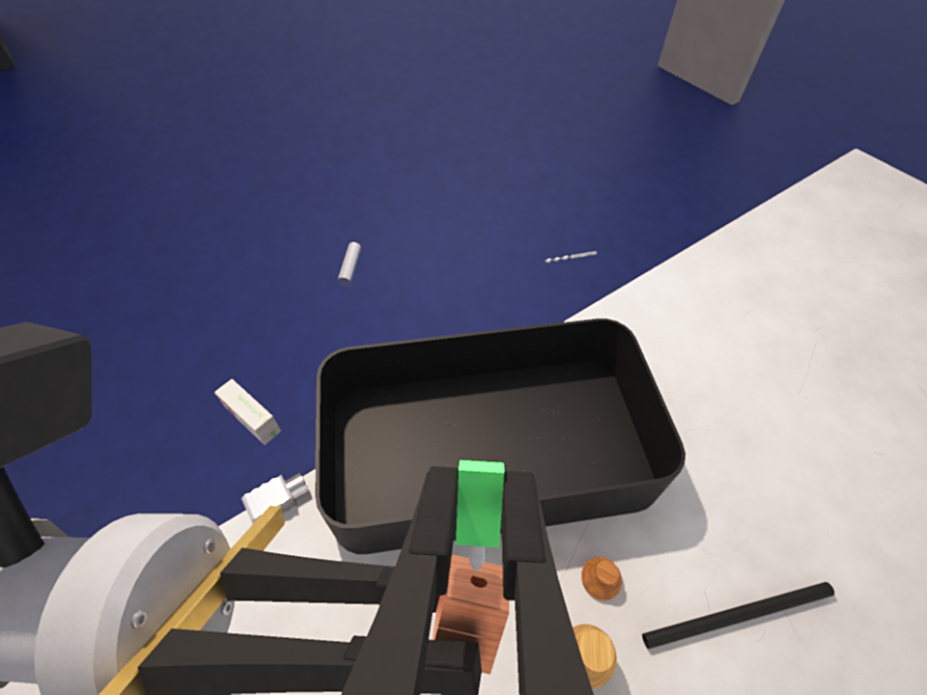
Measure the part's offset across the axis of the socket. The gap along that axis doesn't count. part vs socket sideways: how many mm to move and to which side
1.6 mm, right
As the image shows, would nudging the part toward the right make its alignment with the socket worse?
No
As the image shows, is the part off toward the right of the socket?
No
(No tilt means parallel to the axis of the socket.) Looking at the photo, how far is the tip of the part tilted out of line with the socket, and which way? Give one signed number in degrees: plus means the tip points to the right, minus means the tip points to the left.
10.6°
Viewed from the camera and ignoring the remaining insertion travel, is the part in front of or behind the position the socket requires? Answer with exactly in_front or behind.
in_front
